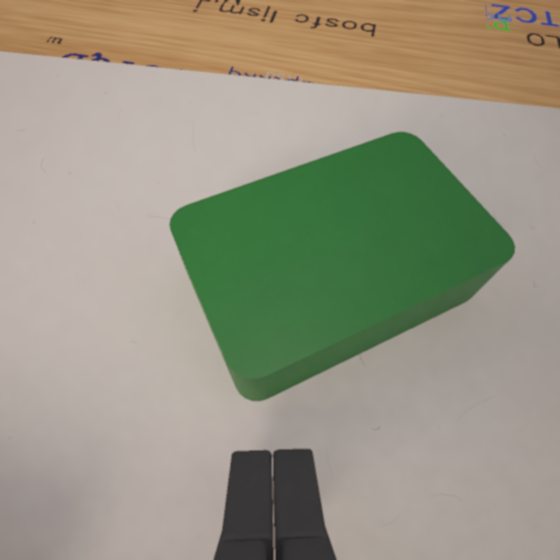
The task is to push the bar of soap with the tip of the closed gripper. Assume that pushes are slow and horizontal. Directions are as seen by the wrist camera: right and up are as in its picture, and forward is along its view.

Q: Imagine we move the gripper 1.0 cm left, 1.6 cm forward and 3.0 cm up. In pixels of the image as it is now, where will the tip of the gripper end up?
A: (235, 337)

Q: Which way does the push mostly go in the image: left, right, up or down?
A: up

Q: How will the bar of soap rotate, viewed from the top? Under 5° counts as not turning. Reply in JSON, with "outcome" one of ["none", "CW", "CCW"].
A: {"outcome": "CW"}
